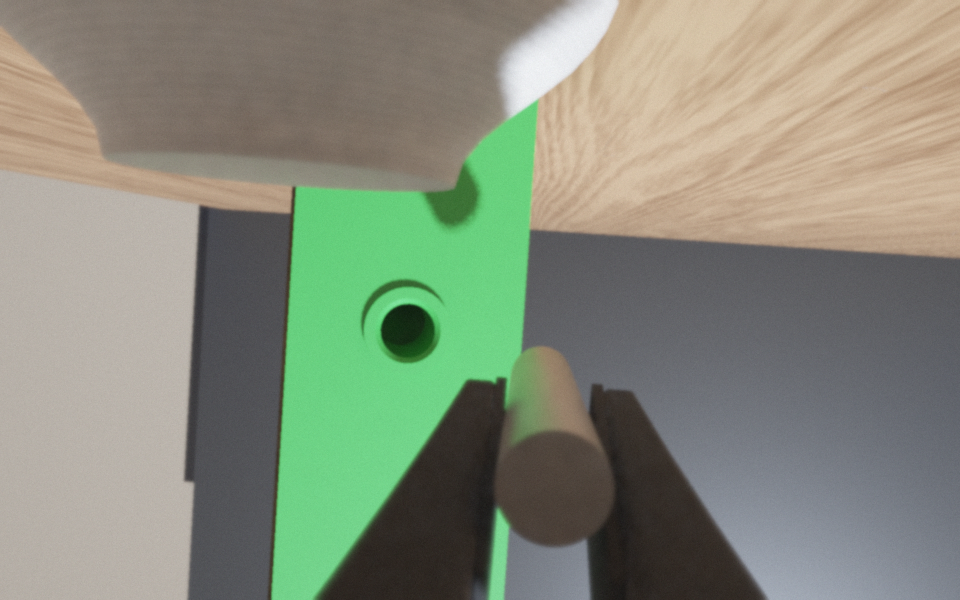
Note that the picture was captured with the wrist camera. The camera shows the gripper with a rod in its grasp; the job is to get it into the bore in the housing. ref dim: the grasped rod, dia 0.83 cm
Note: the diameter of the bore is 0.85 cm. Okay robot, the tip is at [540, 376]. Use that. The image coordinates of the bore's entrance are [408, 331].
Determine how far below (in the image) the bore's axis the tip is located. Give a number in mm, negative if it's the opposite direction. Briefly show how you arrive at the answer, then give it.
Tip at [540, 376], bore at [408, 331]
Gap along the axis ≈ 19.3 mm
Pushed straight in, it lands at [515, 360]
Its miss has a component of 30.6 px toward the bottom of the picture
Scale that way ≈ 6.4 px/mm
Offset = 30.6 / 6.4 = 4.8 mm
=> +4.8
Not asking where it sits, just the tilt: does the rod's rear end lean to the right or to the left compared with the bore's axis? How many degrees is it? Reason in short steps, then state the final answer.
Tip at [540, 376]
50 mm back along its center line: [549, 451]
If it were straight, that would be at [663, 457]
The difference has a component of 110.6 px to the left
At about 11.71 px/mm, that's 110.6 / 11.71 = 9.4 mm
Its rear end leans asin(9.4 / 50) = 11° that way, so its tip points to the right
=> Left, 11°
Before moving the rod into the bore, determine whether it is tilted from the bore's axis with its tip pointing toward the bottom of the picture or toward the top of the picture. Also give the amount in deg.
Down, 1°
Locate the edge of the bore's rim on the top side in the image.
[408, 303]
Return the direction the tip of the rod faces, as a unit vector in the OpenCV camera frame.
[0.05, -0.04, 1.00]
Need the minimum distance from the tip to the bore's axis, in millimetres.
17.6 mm
